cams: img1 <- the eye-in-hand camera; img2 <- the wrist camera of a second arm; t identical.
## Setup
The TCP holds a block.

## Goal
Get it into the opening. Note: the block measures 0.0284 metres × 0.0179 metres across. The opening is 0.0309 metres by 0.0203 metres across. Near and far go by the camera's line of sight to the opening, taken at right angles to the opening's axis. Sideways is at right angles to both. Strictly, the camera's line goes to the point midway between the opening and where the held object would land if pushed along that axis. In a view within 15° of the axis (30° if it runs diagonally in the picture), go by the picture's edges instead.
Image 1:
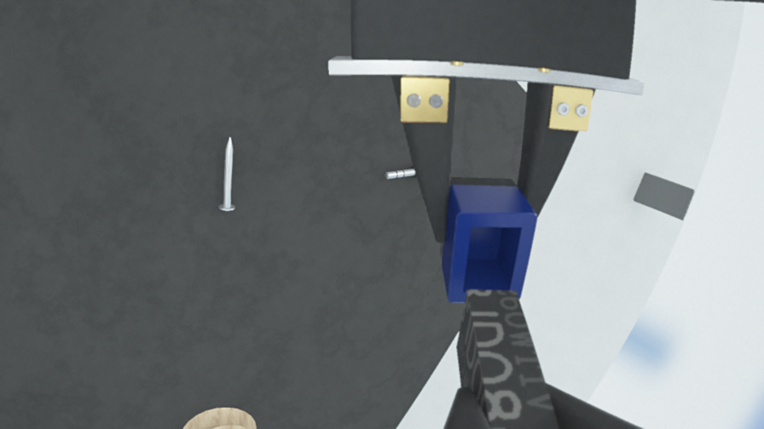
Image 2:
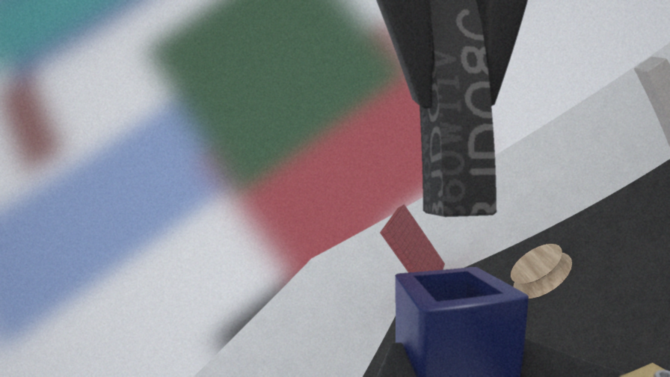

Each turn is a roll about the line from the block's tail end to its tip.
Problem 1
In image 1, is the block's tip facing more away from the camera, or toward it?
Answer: Away
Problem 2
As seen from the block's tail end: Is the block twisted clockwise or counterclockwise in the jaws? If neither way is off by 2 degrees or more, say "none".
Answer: none
